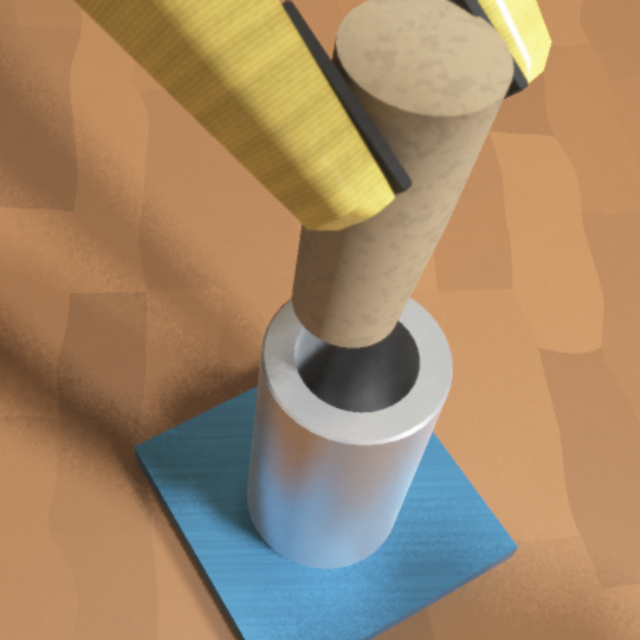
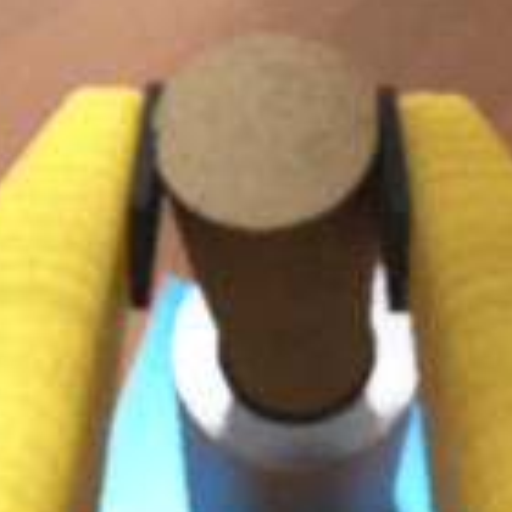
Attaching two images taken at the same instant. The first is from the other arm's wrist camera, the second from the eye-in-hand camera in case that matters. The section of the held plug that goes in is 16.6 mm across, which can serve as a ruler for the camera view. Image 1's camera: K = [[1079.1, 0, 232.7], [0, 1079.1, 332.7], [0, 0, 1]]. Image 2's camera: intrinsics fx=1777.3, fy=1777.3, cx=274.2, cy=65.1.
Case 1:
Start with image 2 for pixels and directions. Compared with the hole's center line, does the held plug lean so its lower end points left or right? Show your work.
Lower end at (298, 344)
30 mm back along its center line: (275, 196)
If it were straight, that would be at (306, 202)
The difference has a component of 31.1 px left
At about 12.08 px/mm, that's 31.1 / 12.08 = 2.6 mm
Its upper end leans asin(2.6 / 30) = 5° that way, so its lower end points right
Answer: right

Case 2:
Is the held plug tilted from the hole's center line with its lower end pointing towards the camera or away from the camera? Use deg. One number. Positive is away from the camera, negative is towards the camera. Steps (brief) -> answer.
Lower end at (298, 344)
30 mm back along its center line: (275, 196)
If it were straight, that would be at (306, 202)
The difference has a component of 4.0 px away from the camera
At about 10.76 px/mm, that's 4.0 / 10.76 = 0.4 mm
Its upper end leans asin(0.4 / 30) = 1° that way, so its lower end points towards the camera
Answer: -1

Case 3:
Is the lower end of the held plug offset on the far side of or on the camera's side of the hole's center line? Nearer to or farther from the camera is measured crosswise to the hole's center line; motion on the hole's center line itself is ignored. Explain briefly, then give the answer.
Image 2: lower end at (298, 344), hole at (296, 347)
Image 1: lower end at (345, 302), hole at (357, 356)
Let g be the gap along the axis, d the offset away from image 2's camera, and s the offset to the right in image 2
s ≈ 0.2 mm
In image 2 it looks 0.3 mm out along the axis: 0.39 g + 0.92 d = 0.3
In image 1 it looks 6.4 mm out along the axis: 0.53 g - 0.44 d - 0.73 s = 6.4
Solving: g = 9.3 mm, d = -3.6 mm
Answer: camera's side

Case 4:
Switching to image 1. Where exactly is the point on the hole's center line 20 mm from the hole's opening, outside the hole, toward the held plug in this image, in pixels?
(378, 271)

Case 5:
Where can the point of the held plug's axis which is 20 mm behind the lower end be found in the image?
(378, 198)

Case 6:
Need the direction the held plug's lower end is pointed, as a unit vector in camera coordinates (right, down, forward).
[-0.10, 0.57, 0.82]

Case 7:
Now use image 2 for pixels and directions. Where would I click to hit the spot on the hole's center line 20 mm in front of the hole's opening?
(300, 263)

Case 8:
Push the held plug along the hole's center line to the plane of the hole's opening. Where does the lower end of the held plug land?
(296, 380)

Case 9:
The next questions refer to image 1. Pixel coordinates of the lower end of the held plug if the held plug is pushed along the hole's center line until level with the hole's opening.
(337, 340)

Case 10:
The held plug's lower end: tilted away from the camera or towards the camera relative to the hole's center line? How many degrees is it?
4° towards
